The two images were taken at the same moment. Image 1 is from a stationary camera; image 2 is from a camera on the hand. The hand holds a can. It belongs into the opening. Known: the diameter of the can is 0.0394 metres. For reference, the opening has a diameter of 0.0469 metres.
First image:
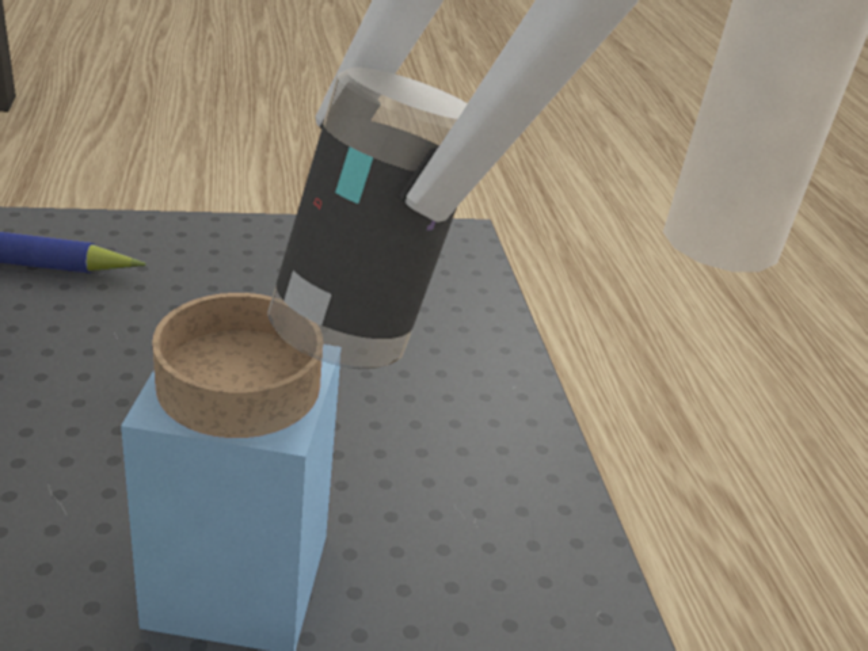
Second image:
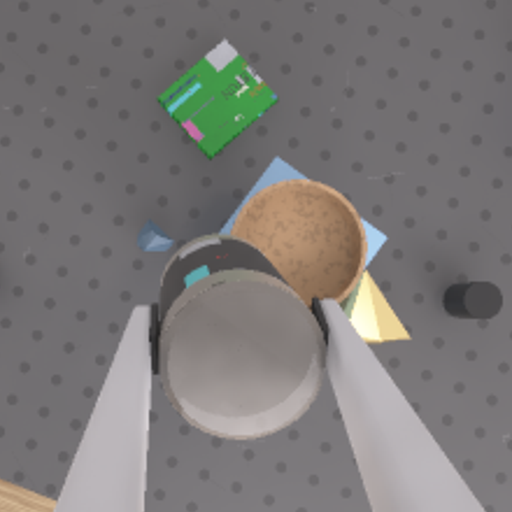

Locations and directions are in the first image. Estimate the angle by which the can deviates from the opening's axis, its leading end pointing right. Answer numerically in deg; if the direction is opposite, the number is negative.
-13.1
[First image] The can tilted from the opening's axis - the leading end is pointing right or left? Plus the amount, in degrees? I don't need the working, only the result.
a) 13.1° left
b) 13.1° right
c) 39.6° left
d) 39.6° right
a
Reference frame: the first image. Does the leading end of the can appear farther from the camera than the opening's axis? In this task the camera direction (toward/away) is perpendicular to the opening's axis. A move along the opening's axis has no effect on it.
No
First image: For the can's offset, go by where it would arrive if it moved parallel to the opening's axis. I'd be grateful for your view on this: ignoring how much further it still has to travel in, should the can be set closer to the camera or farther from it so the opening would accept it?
farther
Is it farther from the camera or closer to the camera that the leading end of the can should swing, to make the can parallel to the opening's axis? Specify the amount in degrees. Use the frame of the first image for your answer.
9.2° farther
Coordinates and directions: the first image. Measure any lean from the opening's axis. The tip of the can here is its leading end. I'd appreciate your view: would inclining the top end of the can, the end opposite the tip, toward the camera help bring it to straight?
Yes
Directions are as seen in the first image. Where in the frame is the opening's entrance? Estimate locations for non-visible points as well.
[239, 339]
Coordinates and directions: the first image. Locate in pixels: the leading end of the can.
[335, 335]
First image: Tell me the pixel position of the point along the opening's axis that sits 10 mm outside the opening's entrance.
[239, 312]
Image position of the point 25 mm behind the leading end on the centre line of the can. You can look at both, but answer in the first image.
[361, 255]
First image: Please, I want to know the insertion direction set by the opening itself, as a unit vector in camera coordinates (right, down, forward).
[-0.12, 0.81, 0.57]
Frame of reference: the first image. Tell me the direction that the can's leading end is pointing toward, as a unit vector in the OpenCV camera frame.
[-0.32, 0.86, 0.39]
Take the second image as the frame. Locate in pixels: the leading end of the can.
[217, 290]
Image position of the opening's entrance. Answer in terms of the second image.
[298, 247]
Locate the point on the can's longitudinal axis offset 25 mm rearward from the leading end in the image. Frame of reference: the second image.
[225, 310]
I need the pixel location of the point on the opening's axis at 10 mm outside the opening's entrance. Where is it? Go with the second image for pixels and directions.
[303, 244]
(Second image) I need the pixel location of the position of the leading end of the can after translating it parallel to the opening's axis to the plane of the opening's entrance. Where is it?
[216, 291]
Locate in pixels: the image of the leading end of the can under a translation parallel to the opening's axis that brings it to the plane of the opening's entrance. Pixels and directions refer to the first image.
[331, 385]
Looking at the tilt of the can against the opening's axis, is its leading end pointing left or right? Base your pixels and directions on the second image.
Left
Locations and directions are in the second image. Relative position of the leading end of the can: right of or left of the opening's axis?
Left
